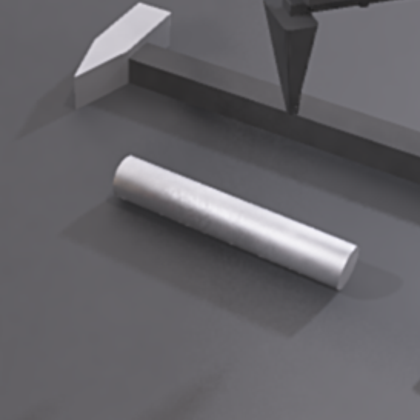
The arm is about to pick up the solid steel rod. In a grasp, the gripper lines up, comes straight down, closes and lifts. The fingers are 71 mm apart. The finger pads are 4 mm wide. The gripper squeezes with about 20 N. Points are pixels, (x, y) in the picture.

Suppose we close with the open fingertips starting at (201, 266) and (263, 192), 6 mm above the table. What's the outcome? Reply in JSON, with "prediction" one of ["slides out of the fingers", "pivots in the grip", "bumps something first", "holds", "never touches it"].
{"prediction": "holds"}
